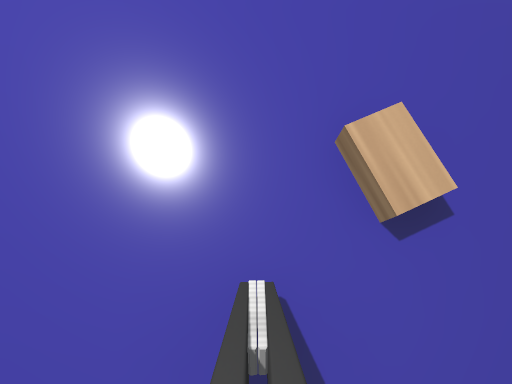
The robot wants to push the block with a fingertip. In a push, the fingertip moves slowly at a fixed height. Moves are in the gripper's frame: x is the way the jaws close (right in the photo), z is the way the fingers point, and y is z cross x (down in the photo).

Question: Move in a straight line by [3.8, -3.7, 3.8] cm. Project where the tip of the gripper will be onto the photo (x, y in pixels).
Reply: [358, 137]

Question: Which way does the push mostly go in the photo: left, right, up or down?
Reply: up

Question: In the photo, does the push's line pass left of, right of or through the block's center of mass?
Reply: Left of it

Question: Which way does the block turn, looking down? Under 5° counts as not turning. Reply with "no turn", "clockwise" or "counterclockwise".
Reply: clockwise
